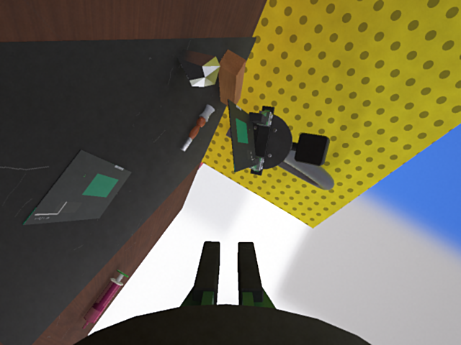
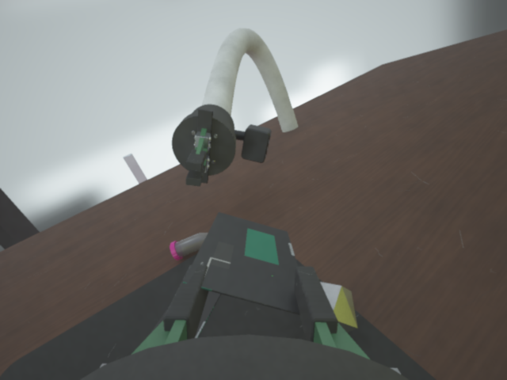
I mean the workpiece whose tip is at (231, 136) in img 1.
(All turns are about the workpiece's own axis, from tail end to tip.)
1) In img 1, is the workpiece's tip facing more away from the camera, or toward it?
Toward

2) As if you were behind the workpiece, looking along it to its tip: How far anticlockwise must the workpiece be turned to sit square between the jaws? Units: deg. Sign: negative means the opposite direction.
+16

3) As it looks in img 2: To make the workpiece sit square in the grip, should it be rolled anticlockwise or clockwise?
Anticlockwise

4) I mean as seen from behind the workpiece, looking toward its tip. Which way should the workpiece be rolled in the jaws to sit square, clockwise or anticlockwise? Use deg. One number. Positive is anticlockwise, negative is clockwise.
+16

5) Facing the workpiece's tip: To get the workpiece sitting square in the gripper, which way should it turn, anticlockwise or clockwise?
Clockwise
